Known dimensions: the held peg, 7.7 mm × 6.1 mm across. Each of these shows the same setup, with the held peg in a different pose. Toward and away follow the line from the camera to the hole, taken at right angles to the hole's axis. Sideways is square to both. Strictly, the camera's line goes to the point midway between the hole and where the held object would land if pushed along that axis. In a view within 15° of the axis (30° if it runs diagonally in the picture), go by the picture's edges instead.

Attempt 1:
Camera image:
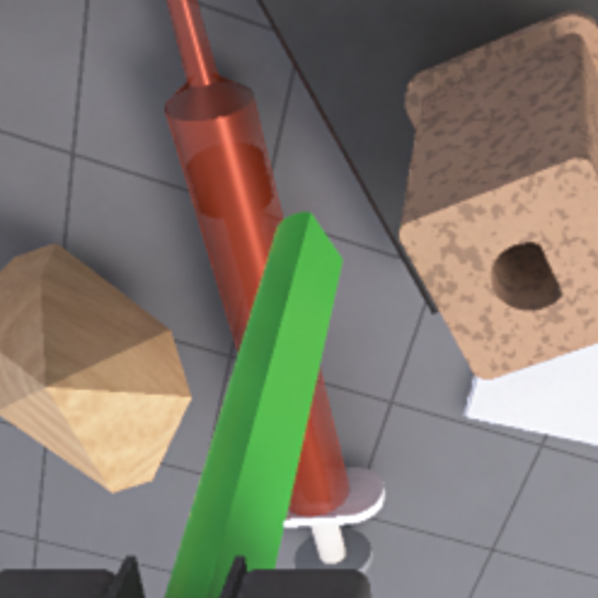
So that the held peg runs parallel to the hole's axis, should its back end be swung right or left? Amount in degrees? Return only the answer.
0°

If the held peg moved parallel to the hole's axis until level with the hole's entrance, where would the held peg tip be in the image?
x=311, y=241

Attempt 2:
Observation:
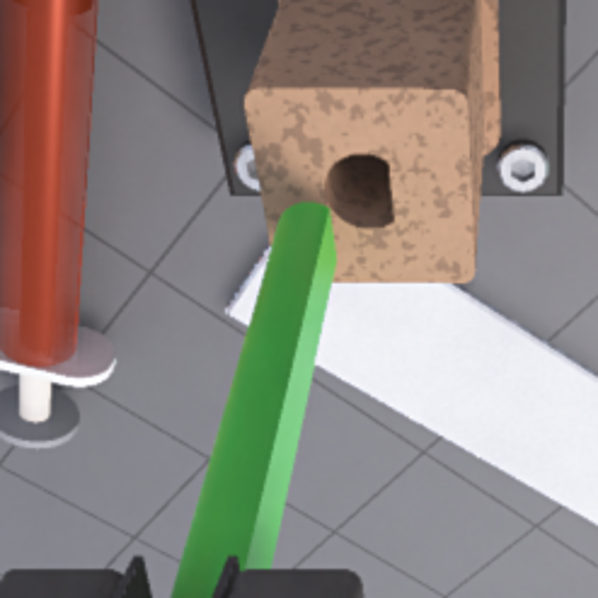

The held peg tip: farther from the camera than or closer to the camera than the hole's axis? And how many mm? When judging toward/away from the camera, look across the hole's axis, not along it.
Farther, 6 mm

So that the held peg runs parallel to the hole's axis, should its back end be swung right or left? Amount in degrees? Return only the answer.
0°

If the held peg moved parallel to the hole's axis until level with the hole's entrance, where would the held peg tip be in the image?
x=314, y=228

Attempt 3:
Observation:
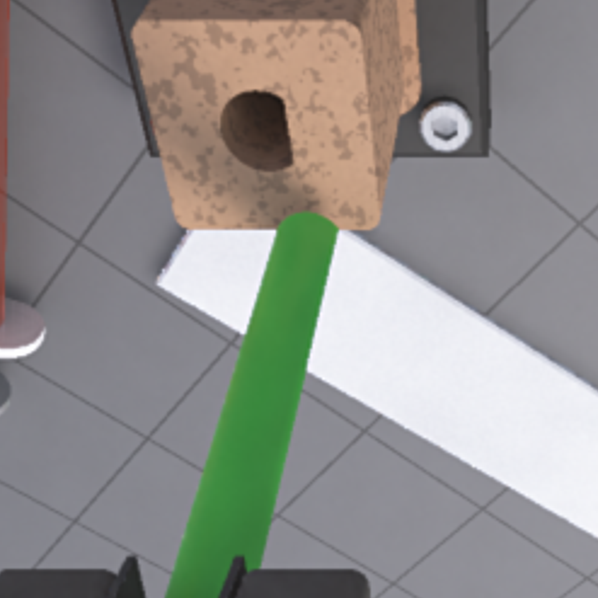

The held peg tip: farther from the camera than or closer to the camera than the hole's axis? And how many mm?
Farther, 9 mm

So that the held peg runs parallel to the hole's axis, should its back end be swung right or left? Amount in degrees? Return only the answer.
0°

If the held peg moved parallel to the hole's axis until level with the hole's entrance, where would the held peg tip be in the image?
x=313, y=232

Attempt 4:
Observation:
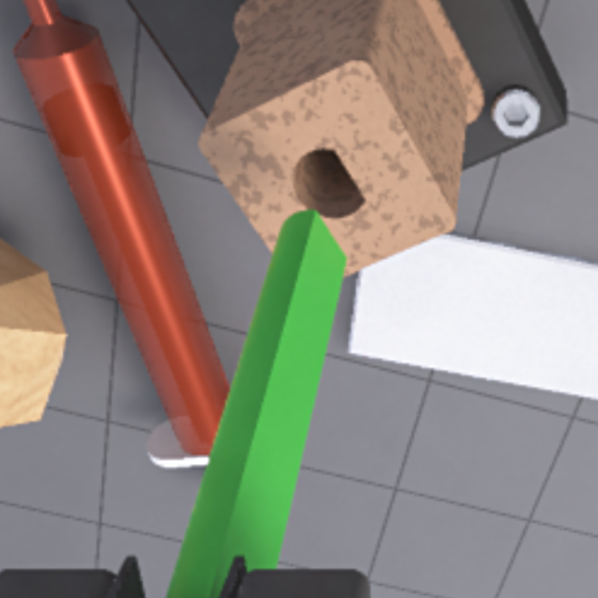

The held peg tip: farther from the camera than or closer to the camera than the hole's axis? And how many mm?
0 mm

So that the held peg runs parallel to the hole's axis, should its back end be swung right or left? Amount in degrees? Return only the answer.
0°

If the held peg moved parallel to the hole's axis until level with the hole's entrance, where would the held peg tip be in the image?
x=329, y=184
